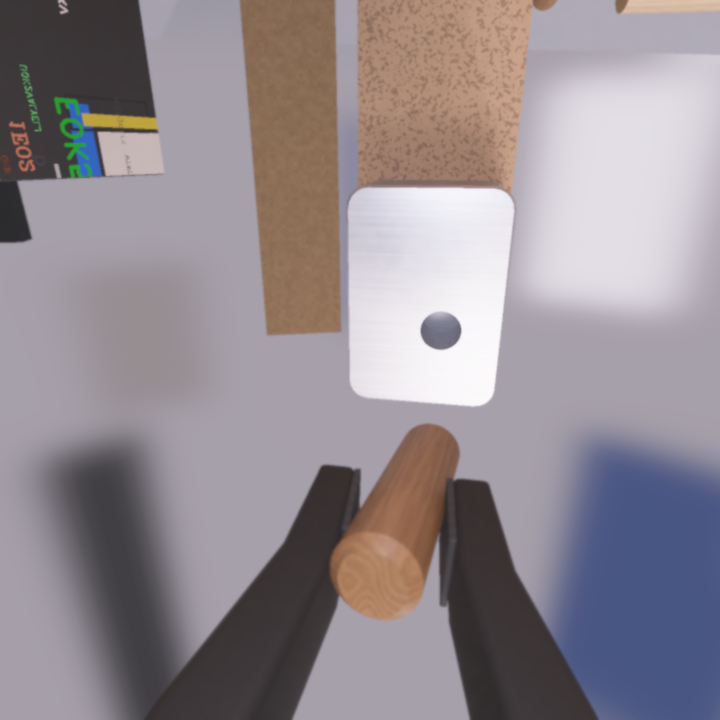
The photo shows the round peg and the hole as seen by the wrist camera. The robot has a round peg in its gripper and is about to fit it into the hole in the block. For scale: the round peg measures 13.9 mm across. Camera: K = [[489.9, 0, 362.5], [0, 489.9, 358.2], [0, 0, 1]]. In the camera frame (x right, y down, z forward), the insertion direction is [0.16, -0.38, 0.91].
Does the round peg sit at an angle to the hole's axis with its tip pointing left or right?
right

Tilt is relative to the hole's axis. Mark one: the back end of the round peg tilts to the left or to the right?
left

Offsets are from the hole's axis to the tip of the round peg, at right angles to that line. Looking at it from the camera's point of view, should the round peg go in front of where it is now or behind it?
front

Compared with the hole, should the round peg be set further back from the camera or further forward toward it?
Further forward

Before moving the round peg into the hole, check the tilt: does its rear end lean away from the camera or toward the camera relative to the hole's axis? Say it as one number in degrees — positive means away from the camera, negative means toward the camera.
-11

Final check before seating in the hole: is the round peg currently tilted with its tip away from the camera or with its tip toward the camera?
It is tilted with its tip 11° away from the camera.

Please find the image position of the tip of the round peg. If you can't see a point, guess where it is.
(431, 448)

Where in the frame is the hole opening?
(440, 331)

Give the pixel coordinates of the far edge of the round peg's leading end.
(429, 468)

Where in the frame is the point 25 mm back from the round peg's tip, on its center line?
(410, 495)

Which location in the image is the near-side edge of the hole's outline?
(442, 311)

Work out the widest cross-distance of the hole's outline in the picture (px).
42

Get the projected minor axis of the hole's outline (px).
39

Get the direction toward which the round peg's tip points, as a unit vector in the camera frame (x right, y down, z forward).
[0.29, -0.19, 0.94]

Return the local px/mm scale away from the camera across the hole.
2.8

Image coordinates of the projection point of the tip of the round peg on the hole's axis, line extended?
(435, 415)

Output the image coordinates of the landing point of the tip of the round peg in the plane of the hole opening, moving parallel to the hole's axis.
(437, 356)
